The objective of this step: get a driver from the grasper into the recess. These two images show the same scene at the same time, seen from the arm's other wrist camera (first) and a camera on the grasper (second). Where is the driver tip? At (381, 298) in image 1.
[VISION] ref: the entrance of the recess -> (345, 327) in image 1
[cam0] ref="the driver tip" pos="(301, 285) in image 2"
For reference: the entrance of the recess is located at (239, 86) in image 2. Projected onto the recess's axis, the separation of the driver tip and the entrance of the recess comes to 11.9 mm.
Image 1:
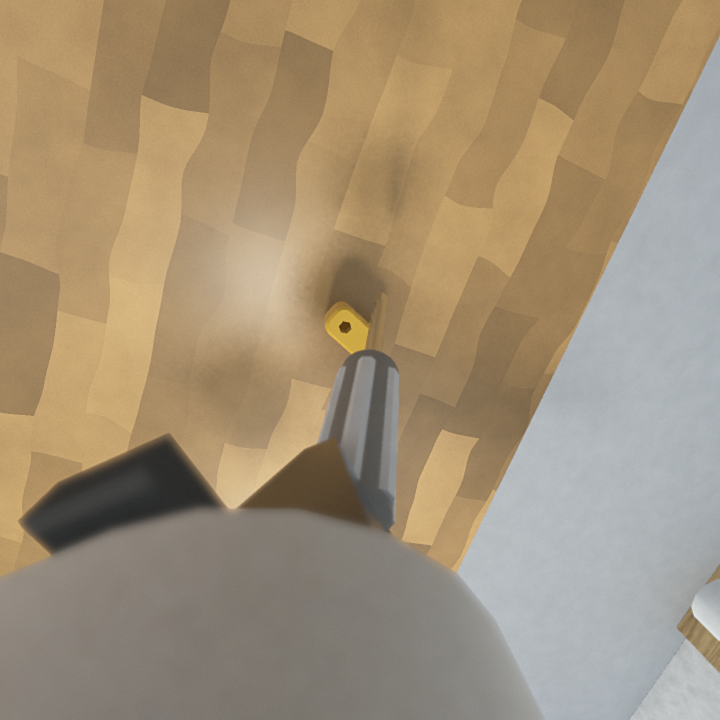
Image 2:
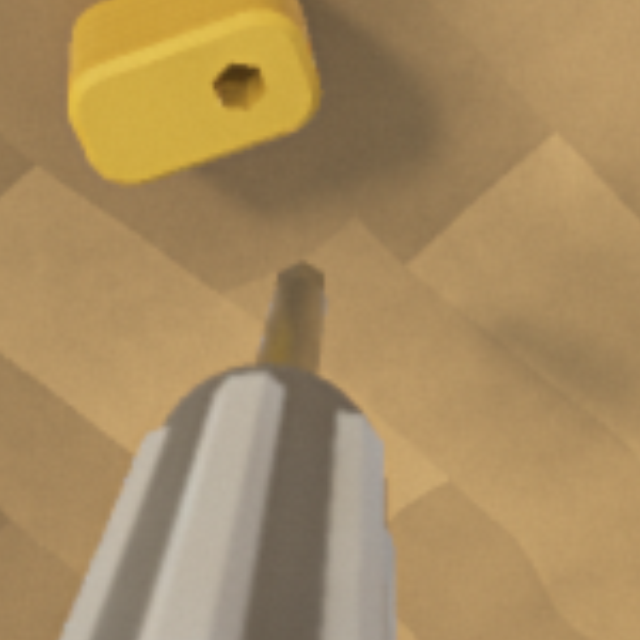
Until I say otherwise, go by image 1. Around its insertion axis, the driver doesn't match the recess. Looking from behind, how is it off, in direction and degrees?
Clockwise by 21°
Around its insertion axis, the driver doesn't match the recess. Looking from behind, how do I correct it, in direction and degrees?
Counter-clockwise by 21°
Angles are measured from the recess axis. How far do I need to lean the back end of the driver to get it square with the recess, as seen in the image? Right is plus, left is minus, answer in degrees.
13°
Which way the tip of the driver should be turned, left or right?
It should be turned to the left.
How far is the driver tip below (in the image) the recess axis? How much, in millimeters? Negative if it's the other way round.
-18
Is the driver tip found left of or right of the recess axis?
right
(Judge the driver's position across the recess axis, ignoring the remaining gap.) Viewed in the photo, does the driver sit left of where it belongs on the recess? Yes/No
No
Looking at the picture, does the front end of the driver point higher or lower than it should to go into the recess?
higher
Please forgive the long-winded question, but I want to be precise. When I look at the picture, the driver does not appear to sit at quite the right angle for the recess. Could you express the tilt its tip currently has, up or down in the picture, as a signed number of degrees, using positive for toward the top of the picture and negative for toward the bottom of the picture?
+15°
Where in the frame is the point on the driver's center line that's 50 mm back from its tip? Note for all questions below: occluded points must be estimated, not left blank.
(374, 342)
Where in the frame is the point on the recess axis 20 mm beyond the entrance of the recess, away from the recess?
(348, 334)
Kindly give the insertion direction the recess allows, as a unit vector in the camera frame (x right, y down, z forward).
[-0.12, -0.28, 0.95]
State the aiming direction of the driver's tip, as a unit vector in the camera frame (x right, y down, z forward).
[0.11, -0.53, 0.84]
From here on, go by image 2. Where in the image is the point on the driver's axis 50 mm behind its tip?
(282, 394)
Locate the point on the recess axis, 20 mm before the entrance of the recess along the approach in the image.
(249, 154)
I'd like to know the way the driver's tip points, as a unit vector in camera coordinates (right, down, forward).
[0.07, -0.20, 0.98]
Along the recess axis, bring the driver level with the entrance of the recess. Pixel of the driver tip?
(294, 242)
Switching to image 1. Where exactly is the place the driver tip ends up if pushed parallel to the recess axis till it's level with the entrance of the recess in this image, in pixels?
(377, 295)
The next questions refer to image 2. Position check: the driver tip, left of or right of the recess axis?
right
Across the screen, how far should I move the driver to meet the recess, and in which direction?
4 mm to the left
